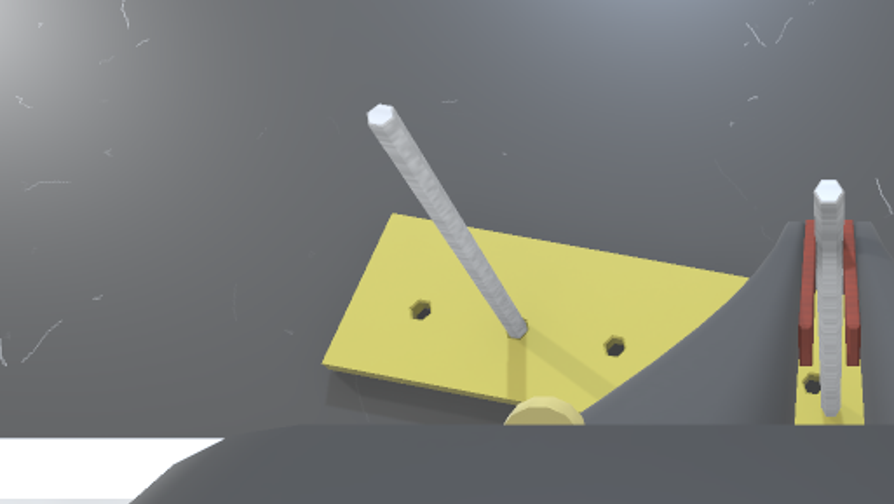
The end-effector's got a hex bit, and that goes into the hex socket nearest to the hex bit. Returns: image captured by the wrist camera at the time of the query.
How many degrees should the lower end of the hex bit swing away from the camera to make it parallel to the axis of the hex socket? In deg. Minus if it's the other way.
1
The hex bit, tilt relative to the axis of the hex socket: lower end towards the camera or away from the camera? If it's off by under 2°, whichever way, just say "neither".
neither
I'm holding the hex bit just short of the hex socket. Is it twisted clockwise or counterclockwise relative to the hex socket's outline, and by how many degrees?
Counterclockwise, 10 degrees.
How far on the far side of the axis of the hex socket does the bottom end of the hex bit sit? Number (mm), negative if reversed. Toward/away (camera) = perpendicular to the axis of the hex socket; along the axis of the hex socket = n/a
-4
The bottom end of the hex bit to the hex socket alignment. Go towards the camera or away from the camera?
Away
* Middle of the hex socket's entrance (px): (813,383)
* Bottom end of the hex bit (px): (830,408)
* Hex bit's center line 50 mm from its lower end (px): (829,298)
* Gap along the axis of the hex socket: 0 mm
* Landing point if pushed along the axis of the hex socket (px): (830,408)
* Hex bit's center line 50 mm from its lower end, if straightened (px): (849,310)
